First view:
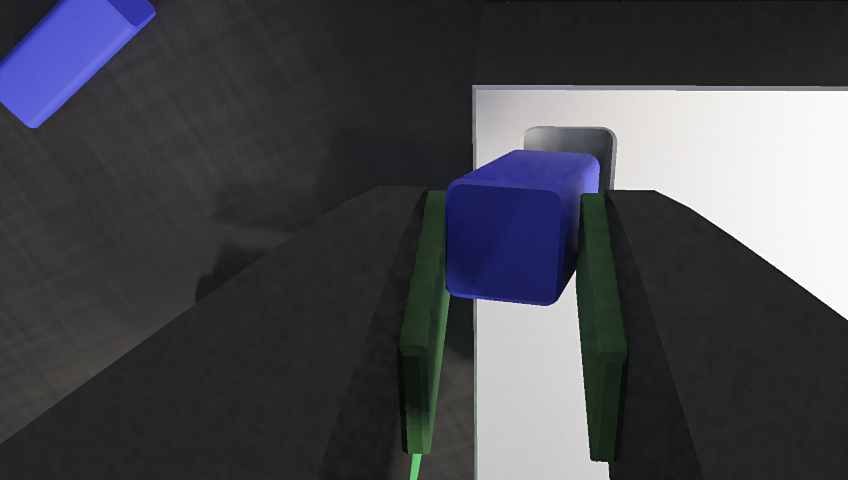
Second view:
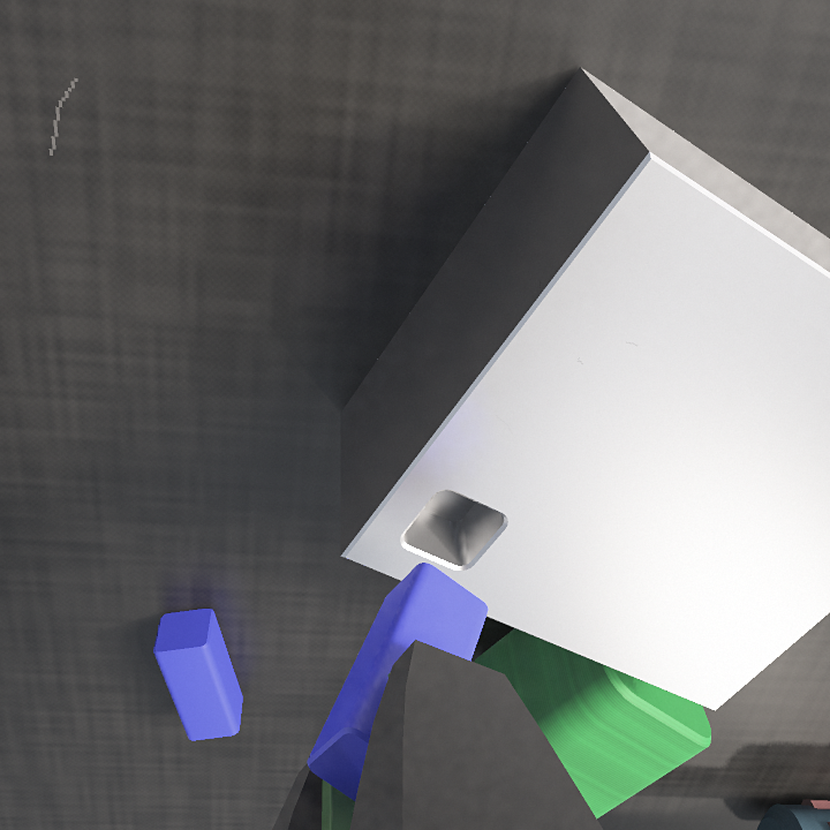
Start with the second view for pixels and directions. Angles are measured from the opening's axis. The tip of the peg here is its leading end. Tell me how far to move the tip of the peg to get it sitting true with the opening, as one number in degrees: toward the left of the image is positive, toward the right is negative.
21°
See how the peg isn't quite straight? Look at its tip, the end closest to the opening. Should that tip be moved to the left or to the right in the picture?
Left
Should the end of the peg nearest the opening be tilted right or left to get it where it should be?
left
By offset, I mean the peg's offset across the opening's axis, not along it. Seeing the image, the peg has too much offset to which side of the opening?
The left
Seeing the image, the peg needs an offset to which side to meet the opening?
The right
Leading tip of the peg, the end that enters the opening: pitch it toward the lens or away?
Toward the lens
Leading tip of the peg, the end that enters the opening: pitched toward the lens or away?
Away
